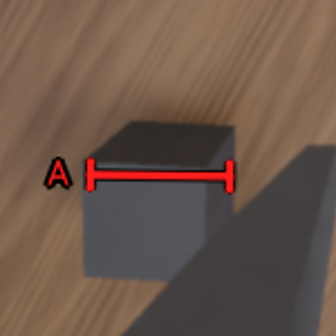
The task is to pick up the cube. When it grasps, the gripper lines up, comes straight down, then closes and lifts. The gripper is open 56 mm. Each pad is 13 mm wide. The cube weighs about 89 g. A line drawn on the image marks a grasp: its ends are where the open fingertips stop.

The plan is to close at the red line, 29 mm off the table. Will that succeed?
Yes
